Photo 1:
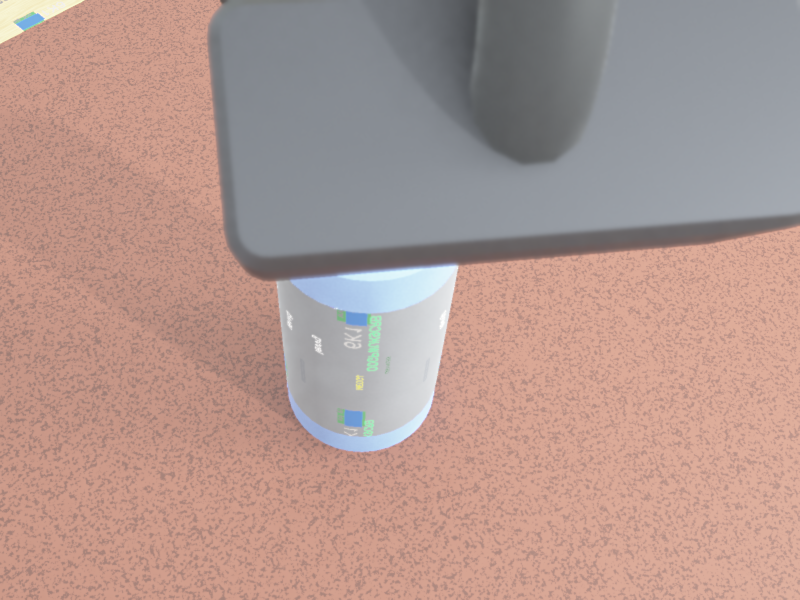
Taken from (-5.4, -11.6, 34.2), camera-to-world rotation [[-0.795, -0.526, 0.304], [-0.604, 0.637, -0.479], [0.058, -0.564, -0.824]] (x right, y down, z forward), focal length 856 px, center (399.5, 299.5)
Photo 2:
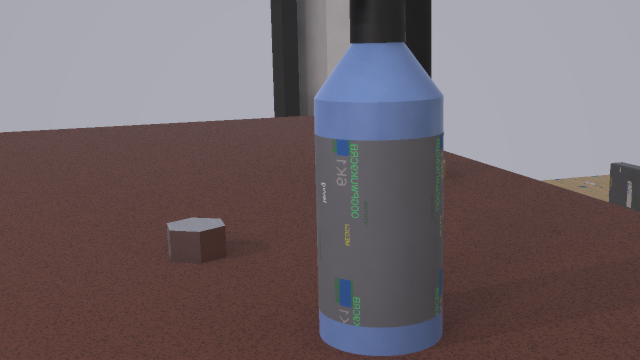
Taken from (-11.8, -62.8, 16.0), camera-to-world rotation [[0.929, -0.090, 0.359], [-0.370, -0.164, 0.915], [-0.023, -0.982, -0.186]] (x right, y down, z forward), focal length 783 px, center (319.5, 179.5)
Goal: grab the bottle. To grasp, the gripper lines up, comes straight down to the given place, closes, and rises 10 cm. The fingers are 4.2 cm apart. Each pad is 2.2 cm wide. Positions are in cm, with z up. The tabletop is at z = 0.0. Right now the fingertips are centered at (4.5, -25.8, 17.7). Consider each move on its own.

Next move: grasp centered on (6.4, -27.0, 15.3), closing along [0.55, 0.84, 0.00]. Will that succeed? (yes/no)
yes

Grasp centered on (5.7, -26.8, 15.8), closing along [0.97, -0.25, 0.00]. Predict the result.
It's held firmly, and lifts cleanly.

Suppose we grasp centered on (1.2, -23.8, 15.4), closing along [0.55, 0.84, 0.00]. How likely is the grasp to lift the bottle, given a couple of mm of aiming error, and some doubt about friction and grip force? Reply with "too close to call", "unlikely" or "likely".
unlikely

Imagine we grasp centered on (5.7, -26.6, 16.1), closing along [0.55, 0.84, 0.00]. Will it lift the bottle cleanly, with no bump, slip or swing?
Yes

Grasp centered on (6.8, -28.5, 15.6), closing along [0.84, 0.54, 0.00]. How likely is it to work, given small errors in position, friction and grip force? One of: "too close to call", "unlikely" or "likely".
unlikely

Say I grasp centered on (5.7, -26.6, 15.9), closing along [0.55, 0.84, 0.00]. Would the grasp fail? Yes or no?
No

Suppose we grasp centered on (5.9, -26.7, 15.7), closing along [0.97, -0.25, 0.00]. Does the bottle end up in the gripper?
Yes.

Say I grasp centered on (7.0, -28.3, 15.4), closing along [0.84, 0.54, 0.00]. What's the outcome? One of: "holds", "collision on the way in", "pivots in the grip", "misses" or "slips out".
slips out

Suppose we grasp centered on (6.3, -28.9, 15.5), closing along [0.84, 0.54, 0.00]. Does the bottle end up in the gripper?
No.

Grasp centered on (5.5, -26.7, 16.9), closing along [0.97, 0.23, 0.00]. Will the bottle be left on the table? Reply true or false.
false
